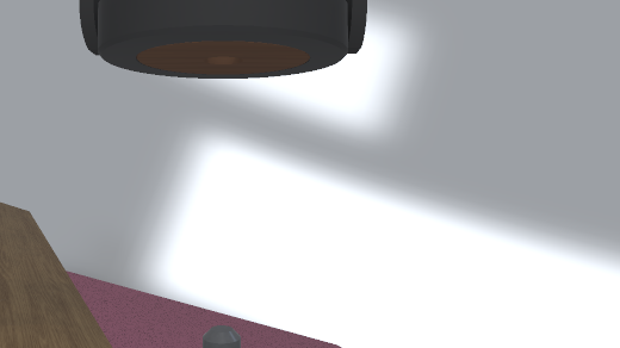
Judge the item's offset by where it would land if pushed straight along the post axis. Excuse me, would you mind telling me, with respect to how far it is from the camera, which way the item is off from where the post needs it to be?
Too far from the camera
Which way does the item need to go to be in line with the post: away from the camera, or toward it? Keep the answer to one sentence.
It needs to go toward the camera.
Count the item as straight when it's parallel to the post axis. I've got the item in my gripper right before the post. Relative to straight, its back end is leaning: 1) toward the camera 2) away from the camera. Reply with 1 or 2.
1
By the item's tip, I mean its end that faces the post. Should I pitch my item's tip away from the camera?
No.
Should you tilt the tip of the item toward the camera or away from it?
toward
